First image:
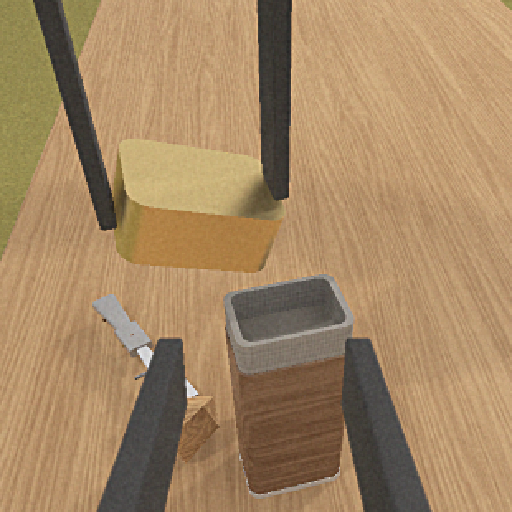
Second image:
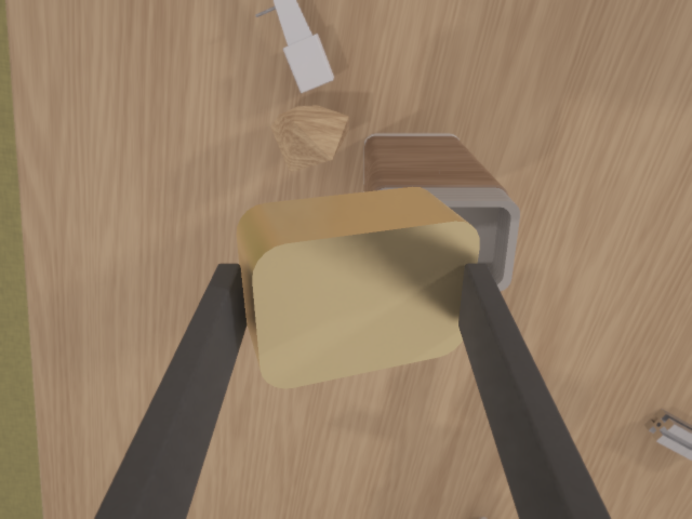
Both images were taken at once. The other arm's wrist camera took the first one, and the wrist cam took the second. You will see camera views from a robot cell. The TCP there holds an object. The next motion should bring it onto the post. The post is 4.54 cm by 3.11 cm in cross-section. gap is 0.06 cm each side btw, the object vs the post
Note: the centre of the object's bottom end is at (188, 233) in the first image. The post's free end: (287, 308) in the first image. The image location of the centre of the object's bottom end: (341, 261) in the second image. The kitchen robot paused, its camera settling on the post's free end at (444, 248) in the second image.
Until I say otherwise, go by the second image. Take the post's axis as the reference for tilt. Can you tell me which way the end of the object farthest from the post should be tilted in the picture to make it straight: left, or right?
Left
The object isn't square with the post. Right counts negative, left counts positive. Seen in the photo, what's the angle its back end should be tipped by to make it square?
17°
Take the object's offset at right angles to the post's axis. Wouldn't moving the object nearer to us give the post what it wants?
No
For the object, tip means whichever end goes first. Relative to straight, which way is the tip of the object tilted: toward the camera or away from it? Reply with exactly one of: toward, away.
toward
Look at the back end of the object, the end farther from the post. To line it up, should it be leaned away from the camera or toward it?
Toward it
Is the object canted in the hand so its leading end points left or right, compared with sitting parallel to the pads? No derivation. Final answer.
left
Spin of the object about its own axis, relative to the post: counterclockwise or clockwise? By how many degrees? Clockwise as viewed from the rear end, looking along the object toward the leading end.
0°
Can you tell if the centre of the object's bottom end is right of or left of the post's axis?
left
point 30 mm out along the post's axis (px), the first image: (286, 244)
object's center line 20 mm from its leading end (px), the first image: (201, 184)
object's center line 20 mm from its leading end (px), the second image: (368, 302)
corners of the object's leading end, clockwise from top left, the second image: (233, 205), (437, 183), (426, 305), (246, 338)
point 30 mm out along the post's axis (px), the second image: (461, 290)
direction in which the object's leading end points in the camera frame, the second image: [-0.32, -0.47, 0.82]
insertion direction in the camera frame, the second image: [0.00, -0.41, 0.91]
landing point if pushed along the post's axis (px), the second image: (343, 217)
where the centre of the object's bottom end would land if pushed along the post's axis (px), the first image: (200, 307)
